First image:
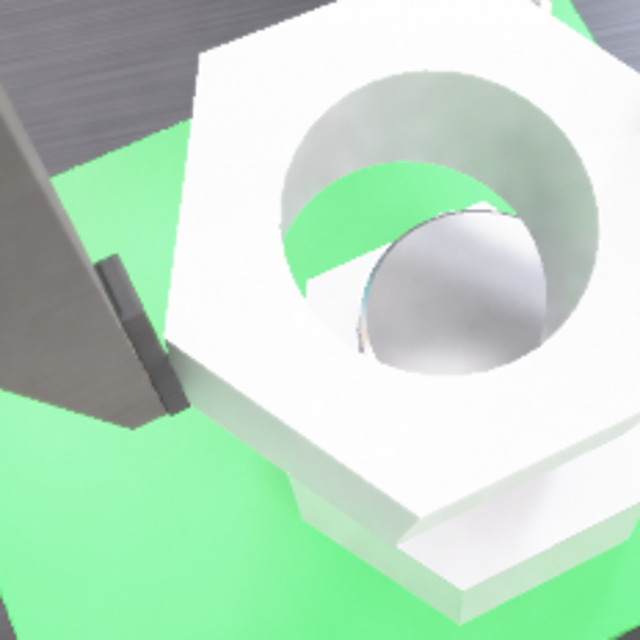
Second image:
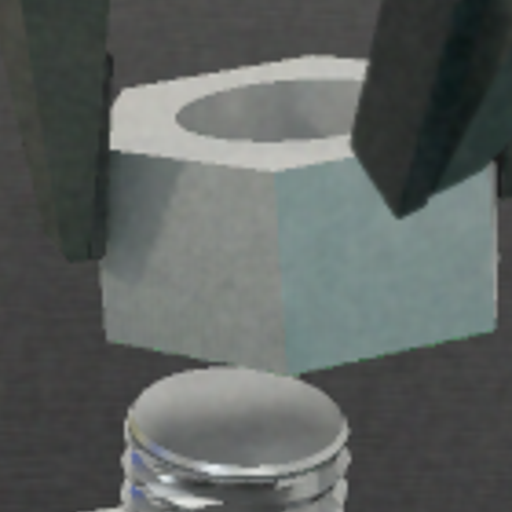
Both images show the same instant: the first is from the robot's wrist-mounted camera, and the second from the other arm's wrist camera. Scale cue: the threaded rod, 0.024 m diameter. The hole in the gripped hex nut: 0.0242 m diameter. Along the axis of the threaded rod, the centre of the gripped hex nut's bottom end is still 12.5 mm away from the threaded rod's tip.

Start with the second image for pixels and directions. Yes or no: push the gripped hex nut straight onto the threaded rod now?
No. Swing the gripped hex nut's tail end 7° right and 7° to the near side, pivoting on its leading end. Shift the gripped hex nut 6.3 mm left and 2.7 mm to the near side. Then guide it straight on.
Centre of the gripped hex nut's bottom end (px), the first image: (411, 291)
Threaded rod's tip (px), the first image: (478, 314)
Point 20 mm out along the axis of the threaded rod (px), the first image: (485, 227)
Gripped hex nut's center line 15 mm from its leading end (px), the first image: (432, 239)
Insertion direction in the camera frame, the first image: [0.00, 0.42, 0.91]
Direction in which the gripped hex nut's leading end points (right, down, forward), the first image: [-0.12, 0.31, 0.94]
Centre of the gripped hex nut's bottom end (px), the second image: (307, 300)
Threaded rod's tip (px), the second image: (238, 415)
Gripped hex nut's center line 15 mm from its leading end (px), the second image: (298, 160)
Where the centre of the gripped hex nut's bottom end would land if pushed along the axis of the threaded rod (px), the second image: (299, 407)
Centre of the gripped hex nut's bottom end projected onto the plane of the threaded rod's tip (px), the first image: (412, 340)

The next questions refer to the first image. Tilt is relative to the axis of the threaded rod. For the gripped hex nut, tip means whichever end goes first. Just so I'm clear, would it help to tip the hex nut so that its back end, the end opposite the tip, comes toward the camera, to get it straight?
No

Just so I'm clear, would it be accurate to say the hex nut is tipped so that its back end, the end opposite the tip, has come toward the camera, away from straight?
Yes
